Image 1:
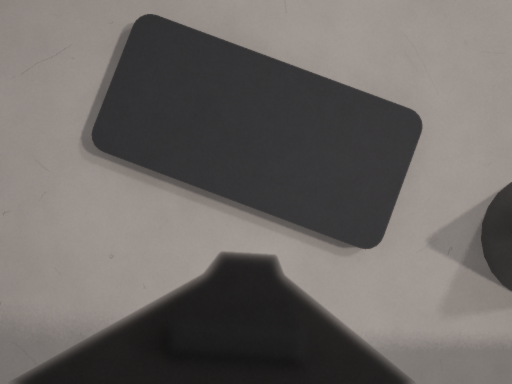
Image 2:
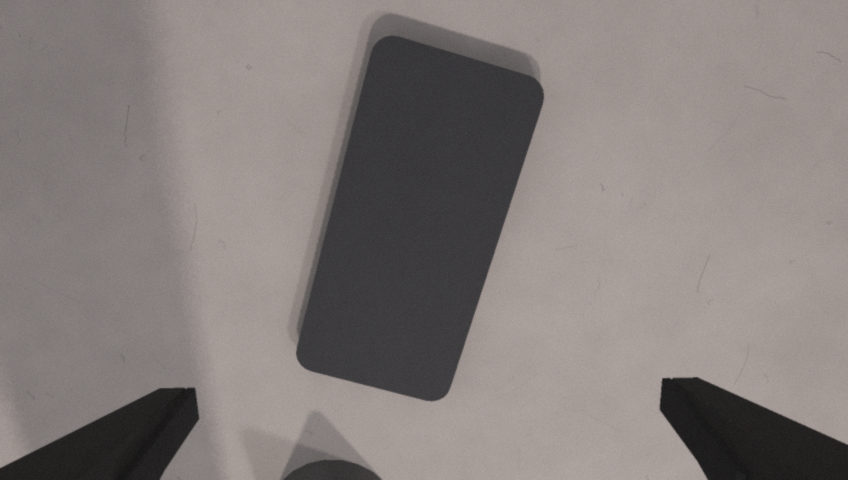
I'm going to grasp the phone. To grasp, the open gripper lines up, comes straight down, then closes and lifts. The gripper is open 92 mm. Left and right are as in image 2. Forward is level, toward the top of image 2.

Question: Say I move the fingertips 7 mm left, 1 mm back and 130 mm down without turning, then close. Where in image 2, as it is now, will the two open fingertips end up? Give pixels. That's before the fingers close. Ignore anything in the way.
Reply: [296, 243] and [520, 238]

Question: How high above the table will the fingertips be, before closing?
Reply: 12 mm

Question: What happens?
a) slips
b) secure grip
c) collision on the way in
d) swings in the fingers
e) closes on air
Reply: e

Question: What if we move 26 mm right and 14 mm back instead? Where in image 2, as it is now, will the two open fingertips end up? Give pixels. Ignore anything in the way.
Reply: [333, 465] and [781, 457]

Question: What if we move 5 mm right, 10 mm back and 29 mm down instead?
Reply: [265, 380] and [633, 372]
